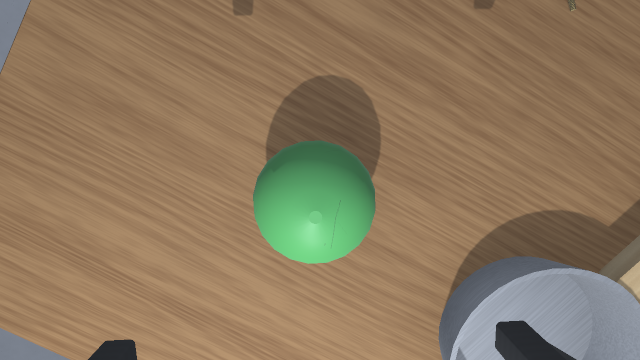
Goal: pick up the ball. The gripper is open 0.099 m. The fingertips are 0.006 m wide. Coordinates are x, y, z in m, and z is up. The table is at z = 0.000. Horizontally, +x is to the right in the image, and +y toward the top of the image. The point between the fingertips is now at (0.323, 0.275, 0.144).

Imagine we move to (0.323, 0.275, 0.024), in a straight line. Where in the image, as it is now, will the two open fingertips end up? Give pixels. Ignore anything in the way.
(232, 225) and (393, 218)

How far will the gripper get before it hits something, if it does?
All the way

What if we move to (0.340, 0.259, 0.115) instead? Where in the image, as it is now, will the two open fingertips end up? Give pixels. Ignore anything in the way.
(227, 339) and (495, 326)
